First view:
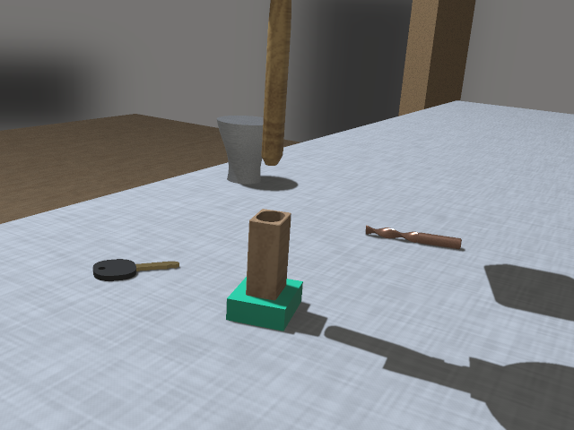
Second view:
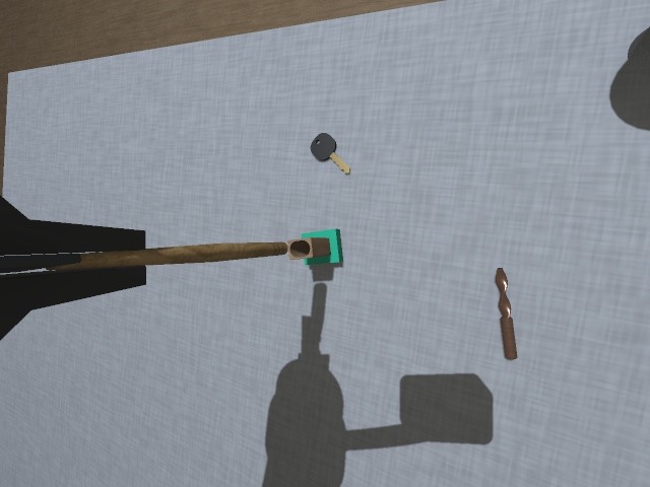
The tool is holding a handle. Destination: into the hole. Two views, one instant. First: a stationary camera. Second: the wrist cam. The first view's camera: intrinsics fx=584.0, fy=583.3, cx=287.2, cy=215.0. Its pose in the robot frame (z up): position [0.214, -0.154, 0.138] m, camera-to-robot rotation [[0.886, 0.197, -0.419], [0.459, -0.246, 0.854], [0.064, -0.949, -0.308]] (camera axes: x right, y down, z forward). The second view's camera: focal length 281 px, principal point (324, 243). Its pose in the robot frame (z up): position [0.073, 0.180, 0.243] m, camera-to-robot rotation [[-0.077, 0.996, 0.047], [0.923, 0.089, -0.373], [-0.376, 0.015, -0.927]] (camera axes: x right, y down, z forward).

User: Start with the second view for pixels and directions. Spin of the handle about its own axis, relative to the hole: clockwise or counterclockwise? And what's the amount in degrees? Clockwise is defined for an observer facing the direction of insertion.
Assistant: 0.0°
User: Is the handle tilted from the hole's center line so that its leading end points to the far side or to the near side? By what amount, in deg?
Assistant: 0.0°
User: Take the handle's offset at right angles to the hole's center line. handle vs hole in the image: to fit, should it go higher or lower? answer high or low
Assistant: low
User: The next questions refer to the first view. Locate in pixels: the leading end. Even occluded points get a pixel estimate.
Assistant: (271, 163)
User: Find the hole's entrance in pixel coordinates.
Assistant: (270, 216)
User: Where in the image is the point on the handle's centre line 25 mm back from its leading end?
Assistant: (274, 110)
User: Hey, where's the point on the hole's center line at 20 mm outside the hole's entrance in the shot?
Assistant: (273, 176)
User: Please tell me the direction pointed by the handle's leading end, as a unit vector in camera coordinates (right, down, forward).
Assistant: [-0.06, 0.95, 0.31]
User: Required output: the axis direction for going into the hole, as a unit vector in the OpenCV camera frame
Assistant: [-0.06, 0.95, 0.31]
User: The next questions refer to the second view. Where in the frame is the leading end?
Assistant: (282, 248)
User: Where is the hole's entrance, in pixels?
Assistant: (299, 248)
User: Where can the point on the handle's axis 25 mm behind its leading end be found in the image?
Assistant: (260, 249)
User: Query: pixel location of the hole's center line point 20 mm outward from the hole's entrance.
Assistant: (286, 249)
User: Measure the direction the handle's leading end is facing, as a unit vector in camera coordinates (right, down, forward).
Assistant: [0.38, -0.01, 0.93]
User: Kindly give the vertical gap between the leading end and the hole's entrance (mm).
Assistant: 25.7 mm
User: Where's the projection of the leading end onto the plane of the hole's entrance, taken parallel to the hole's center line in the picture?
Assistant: (299, 247)
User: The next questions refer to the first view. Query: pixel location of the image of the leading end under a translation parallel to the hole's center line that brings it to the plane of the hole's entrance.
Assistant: (268, 216)
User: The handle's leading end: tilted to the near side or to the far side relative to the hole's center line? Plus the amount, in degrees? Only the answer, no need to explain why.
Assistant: 0.0°
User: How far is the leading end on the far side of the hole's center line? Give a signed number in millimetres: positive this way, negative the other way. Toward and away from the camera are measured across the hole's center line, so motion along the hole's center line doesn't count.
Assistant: +0.3
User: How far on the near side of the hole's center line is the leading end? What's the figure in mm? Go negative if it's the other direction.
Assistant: -0.3
